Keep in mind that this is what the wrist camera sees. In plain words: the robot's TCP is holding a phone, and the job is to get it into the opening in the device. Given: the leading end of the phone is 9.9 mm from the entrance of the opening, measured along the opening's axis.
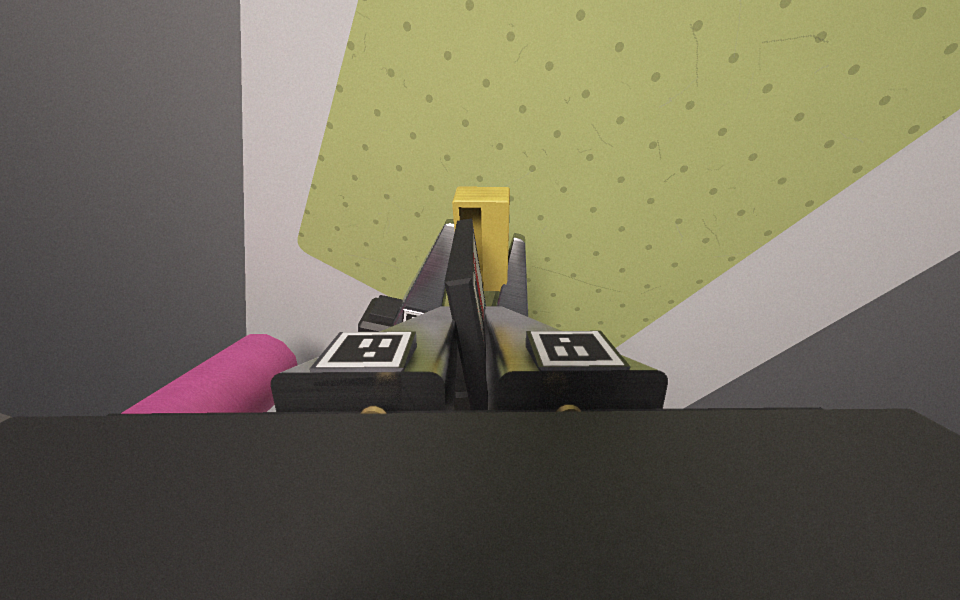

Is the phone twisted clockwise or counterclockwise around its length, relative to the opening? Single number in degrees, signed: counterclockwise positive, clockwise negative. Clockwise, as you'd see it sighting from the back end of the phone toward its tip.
8
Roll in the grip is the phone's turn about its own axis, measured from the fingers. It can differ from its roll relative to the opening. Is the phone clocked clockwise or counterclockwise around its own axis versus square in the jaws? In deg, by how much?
counterclockwise, 9°
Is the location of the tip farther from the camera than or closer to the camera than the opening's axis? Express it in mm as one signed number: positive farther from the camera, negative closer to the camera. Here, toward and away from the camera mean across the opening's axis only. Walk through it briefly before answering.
Tip at (471,263), opening at (472,250)
Gap along the axis ≈ 9.9 mm
Pushed straight in, it lands at (473,253)
Its miss has a component of 3.1 px farther from the camera
Scale that way ≈ 1.39 px/mm
Offset = 3.1 / 1.39 = 2.2 mm
Answer: 2.2
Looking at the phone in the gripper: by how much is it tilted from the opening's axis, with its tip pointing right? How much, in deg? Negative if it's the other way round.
-3
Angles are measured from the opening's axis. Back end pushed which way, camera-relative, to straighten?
Away from the camera.
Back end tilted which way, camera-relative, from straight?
Toward the camera.
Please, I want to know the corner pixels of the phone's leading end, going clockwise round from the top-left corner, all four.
(459,222), (470,220), (483,300), (473,301)
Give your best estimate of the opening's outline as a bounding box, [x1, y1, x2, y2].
[458, 207, 483, 286]
